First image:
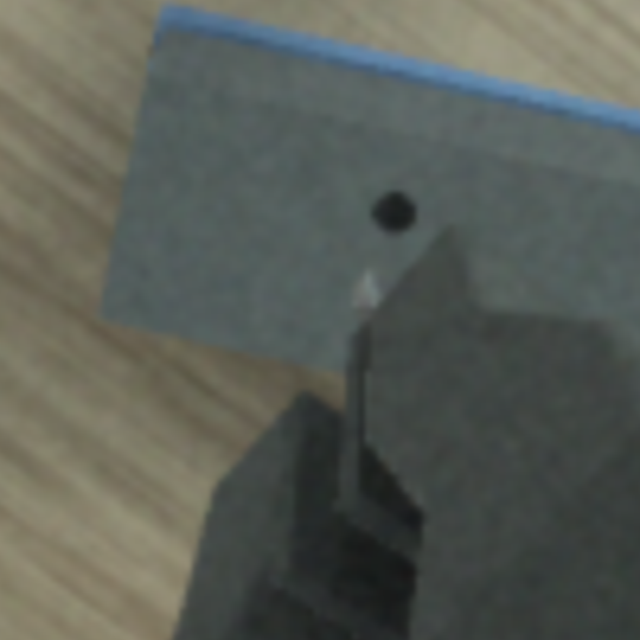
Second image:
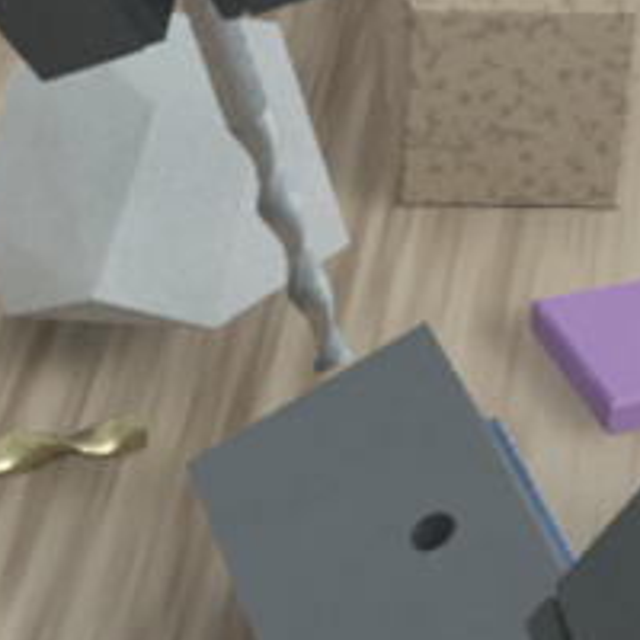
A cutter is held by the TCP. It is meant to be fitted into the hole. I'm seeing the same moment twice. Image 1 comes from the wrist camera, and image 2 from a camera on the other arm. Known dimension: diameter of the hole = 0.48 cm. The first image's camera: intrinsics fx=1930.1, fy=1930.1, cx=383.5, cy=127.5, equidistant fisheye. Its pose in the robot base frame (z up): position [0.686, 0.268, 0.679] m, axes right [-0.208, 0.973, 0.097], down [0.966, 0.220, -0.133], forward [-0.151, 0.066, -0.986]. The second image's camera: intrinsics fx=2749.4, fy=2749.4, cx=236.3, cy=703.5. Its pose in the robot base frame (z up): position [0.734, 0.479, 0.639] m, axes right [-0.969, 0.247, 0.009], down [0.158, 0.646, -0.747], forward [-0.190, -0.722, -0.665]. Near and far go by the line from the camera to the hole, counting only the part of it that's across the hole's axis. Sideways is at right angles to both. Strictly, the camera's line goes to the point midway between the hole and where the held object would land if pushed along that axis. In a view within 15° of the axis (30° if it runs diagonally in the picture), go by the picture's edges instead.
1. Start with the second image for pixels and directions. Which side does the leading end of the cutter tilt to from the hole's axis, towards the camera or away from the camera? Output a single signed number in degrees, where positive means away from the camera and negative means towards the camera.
6
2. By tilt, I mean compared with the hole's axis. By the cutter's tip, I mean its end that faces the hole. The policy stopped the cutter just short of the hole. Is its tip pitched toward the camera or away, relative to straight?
Its tip is pitched away from the camera.
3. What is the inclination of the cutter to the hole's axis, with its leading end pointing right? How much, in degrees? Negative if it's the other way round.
-10
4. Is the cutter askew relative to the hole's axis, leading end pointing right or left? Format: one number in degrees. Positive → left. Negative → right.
10
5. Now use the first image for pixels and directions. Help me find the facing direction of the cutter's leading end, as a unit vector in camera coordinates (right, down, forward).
[-0.12, -0.19, 0.97]
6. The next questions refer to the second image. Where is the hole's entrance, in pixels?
(432, 531)
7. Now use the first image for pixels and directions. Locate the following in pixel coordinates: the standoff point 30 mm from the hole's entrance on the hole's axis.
(391, 339)
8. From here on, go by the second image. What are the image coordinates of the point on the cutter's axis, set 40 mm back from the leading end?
(211, 12)
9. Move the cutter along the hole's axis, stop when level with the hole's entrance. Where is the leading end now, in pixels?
(430, 513)
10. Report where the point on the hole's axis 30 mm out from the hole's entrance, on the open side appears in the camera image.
(294, 318)
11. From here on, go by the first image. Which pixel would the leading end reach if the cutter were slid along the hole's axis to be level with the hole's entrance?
(373, 202)
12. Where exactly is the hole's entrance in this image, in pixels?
(394, 213)
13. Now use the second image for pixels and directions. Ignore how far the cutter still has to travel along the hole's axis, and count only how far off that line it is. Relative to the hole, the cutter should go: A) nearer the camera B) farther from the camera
A
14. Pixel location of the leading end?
(332, 361)
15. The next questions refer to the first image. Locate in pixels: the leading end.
(368, 290)
